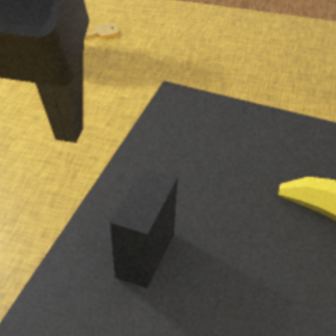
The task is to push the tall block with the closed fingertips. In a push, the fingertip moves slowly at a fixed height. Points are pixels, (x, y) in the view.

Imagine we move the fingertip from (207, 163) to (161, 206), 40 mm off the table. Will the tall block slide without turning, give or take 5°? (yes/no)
yes
